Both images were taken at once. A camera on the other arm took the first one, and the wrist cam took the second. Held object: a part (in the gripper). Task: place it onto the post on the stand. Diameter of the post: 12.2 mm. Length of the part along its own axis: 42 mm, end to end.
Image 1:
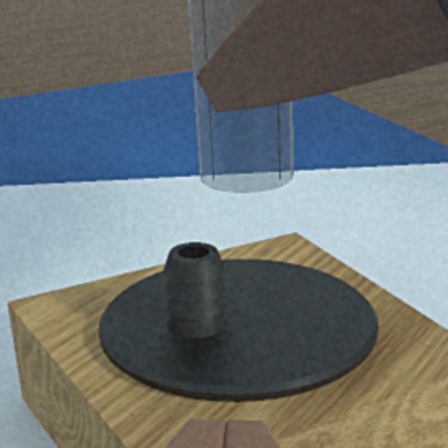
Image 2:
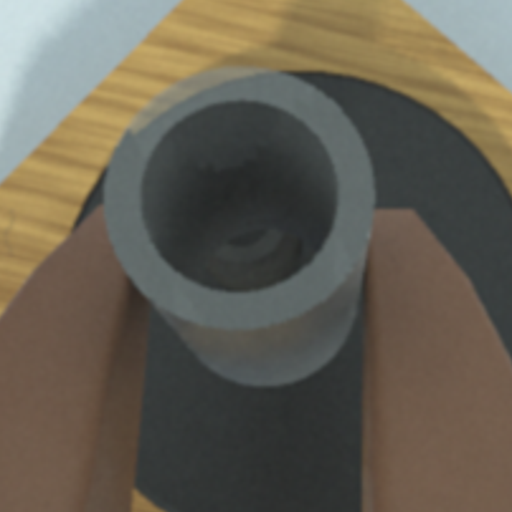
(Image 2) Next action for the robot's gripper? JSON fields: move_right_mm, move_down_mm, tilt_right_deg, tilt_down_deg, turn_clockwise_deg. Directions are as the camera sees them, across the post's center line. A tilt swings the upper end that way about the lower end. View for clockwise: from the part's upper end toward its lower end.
{"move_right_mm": -3.5, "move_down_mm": -9.9, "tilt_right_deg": -1, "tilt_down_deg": 2, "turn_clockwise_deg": 0}
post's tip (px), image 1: (193, 252)
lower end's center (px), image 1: (247, 177)
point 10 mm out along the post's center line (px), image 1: (191, 202)
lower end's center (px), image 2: (265, 294)
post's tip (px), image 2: (241, 218)
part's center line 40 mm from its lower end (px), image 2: (241, 202)
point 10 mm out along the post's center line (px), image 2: (234, 201)
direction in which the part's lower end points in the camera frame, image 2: [-0.01, 0.24, 0.97]
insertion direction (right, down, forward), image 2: [0.00, 0.21, 0.98]
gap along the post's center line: 15 mm
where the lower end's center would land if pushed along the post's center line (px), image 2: (273, 311)
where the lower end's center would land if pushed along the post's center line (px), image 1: (248, 250)
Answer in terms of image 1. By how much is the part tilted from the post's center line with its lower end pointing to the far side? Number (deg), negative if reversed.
-1.4
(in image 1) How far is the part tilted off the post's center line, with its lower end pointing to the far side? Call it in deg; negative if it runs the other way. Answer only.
-1.4
